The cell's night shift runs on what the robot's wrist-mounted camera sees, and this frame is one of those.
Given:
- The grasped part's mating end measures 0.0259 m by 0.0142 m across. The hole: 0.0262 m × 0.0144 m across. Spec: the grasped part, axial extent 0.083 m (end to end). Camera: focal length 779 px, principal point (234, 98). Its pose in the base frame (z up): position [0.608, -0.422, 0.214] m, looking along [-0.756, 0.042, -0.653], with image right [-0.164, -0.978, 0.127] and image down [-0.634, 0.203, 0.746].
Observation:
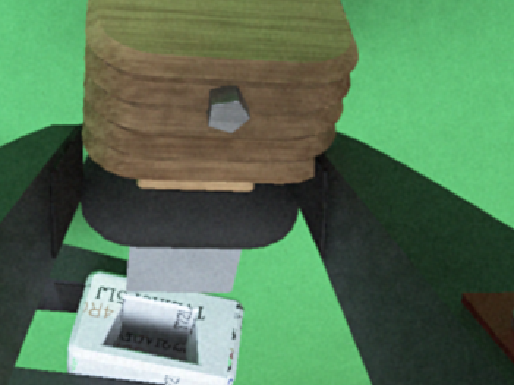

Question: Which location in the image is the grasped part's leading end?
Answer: (177, 270)
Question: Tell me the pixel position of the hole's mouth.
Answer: (156, 328)
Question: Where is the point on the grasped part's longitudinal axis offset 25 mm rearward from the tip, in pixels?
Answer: (188, 202)
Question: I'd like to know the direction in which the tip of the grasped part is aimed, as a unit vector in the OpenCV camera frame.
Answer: [-0.14, 0.77, 0.63]
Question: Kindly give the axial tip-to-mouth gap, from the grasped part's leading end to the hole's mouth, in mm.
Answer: 25.4 mm
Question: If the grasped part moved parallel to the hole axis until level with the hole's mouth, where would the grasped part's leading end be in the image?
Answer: (166, 316)
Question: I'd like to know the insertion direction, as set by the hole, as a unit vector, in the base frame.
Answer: [-0.94, 0.34, 0.00]
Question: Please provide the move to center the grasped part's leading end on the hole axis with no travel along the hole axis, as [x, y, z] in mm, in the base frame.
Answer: [1.0, 2.8, 3.2]
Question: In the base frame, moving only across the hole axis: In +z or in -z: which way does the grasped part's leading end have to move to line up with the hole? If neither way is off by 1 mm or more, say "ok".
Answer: +z
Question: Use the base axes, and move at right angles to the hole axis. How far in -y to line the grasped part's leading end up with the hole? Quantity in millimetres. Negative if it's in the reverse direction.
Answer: -2.8
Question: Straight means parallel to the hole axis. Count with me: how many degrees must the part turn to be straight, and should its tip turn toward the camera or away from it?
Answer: 8 degrees, away from the camera.
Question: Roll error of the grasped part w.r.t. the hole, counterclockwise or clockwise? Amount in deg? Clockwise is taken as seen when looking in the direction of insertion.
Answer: Counterclockwise, 12°
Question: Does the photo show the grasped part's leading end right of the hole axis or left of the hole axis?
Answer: Right
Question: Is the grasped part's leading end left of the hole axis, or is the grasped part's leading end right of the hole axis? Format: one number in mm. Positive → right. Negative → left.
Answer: 1.9
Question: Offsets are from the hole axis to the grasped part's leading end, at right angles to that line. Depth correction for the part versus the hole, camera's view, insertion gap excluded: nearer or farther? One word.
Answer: nearer
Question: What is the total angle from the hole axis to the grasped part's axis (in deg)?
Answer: 8°
